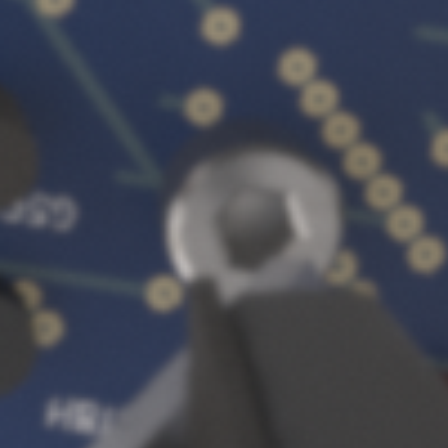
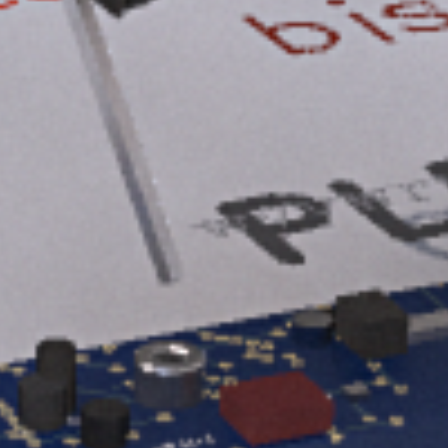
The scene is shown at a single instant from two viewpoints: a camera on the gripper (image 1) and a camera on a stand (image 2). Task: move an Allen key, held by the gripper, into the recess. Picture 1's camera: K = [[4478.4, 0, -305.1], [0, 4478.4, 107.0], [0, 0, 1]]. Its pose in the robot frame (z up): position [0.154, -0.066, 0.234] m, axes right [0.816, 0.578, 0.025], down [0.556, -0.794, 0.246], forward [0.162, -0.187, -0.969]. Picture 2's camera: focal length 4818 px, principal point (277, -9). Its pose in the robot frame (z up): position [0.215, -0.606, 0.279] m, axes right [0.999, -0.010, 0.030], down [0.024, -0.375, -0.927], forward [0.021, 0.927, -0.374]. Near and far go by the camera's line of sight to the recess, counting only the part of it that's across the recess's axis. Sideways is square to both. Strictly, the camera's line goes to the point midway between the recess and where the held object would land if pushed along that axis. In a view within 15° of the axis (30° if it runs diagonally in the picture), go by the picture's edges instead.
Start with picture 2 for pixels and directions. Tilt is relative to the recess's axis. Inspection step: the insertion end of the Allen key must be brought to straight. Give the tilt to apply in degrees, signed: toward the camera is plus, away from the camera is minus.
4°
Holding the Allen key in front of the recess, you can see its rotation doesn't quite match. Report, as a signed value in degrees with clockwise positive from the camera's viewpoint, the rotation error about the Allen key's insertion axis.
-12 degrees
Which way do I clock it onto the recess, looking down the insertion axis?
Clockwise
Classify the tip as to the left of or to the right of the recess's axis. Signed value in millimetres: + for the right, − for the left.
0.1
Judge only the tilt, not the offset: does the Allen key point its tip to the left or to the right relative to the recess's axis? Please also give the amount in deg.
Right, 18°
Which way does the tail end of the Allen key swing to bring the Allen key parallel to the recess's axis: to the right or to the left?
Right
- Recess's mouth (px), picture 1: (258, 230)
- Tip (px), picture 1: (292, 289)
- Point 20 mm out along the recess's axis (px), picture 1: (325, 354)
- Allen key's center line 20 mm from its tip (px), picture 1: (224, 366)
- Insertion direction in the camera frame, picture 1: [-0.02, -0.25, 0.97]
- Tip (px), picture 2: (172, 278)
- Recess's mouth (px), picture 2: (169, 354)
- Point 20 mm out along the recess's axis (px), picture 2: (173, 200)
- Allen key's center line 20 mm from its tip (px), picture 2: (122, 133)
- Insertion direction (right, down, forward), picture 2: [-0.03, 0.93, 0.37]
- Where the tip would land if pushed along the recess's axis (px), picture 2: (170, 354)
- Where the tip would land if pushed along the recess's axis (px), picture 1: (260, 231)
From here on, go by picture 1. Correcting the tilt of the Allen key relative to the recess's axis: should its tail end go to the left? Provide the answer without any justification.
No
